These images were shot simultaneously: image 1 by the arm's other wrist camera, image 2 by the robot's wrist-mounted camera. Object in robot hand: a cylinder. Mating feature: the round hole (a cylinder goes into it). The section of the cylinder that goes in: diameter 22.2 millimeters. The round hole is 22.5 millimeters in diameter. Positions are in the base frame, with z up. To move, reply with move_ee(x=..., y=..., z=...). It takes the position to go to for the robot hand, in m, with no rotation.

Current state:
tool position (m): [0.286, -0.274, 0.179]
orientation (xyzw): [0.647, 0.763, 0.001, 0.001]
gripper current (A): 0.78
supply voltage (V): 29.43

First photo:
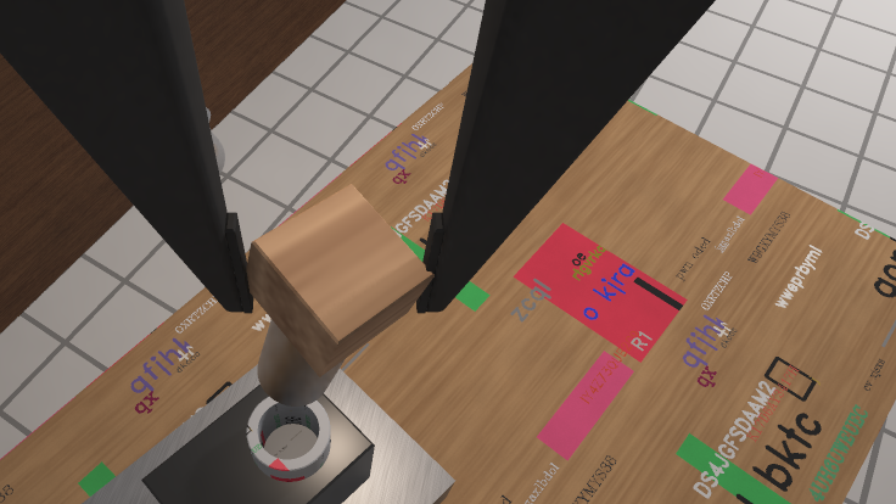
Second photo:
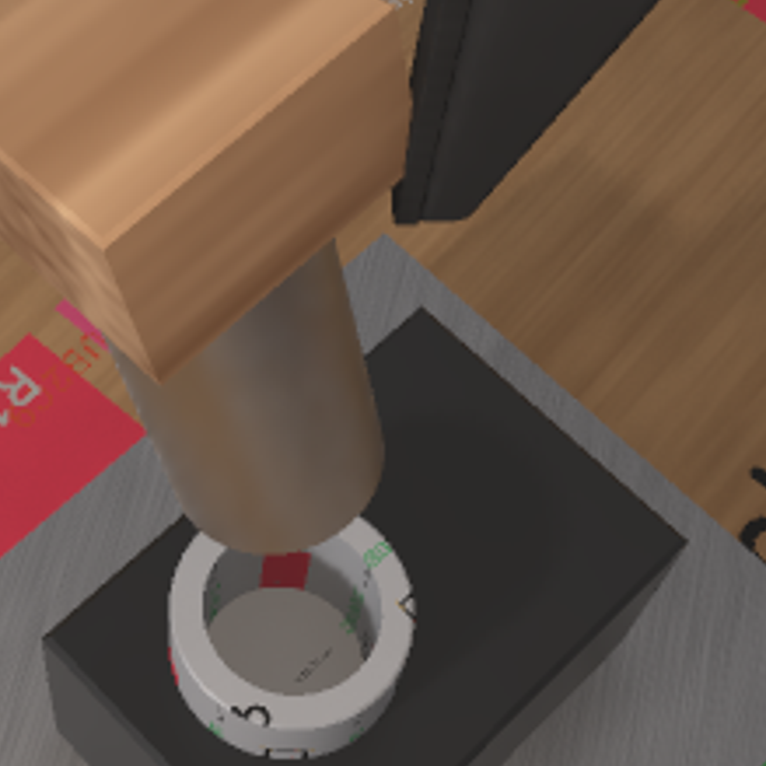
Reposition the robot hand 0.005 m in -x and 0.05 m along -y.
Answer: move_ee(x=0.281, y=-0.324, z=0.179)
